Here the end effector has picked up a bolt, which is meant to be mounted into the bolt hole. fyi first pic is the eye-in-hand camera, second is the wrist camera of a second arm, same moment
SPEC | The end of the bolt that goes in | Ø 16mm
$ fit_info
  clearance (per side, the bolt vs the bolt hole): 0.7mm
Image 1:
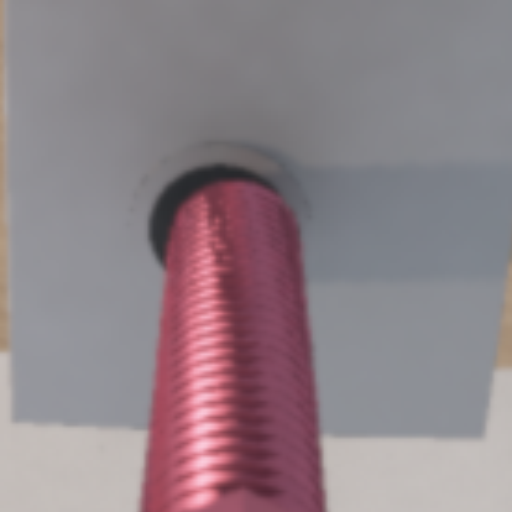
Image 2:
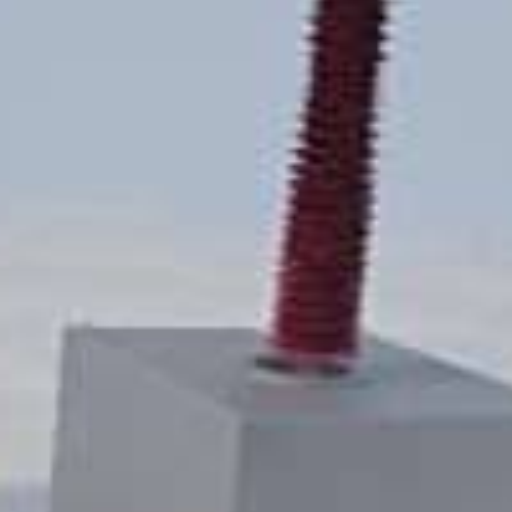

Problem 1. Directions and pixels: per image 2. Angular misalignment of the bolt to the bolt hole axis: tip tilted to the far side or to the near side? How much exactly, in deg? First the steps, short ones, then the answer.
If it were straight, the bolt would be seen about 80° from end-on
It's seen about 80° from end-on
Its back end leans 80 - 80 = 0°
Final answer: 0°
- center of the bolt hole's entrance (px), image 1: (219, 230)
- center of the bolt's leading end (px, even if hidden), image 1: (235, 238)
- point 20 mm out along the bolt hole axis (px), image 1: (217, 305)
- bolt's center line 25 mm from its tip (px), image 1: (234, 338)
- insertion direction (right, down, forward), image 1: [0.07, -0.29, 0.95]
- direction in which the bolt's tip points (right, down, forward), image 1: [0.07, -0.29, 0.95]
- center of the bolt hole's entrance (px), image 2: (301, 366)
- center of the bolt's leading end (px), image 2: (313, 352)
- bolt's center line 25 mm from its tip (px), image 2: (329, 201)
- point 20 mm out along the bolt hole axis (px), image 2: (315, 245)
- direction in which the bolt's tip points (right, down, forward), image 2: [-0.10, 0.97, 0.21]
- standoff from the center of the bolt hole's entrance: 2.3 mm
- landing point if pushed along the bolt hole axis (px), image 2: (311, 366)
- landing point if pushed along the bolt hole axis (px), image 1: (235, 231)
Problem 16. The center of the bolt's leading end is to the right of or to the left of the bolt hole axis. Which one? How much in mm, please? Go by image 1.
1.8 mm right
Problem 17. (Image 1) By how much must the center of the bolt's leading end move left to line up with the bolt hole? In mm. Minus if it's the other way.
1.8
